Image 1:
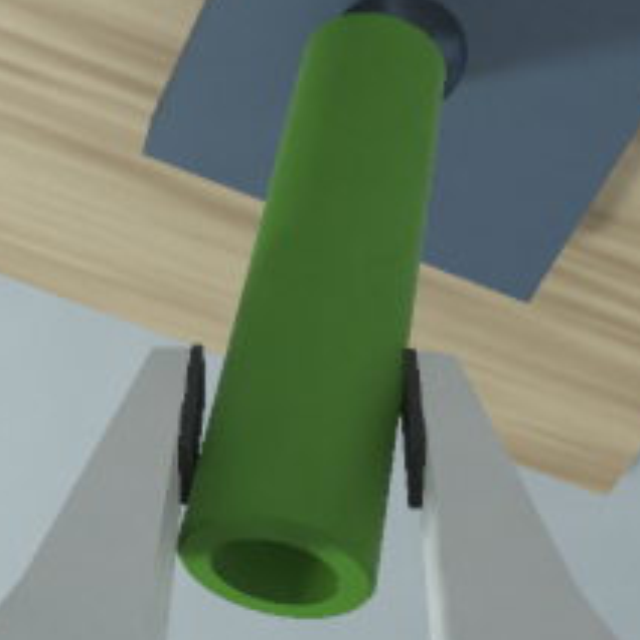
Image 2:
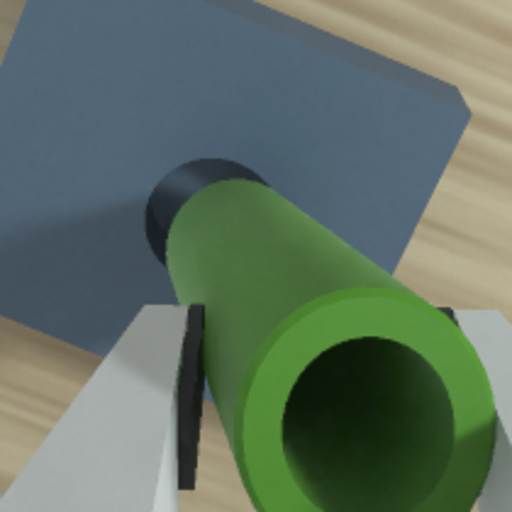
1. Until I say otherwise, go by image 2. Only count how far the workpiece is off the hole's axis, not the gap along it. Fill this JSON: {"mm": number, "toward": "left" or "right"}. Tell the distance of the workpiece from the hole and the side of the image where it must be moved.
{"mm": 4, "toward": "left"}
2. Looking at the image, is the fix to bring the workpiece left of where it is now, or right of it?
The fix is to bring it left.
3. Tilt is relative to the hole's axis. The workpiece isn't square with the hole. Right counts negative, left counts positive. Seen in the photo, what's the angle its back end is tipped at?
-8°
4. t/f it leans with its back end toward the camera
true
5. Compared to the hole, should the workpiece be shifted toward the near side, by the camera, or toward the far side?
Toward the near side, 1 mm.
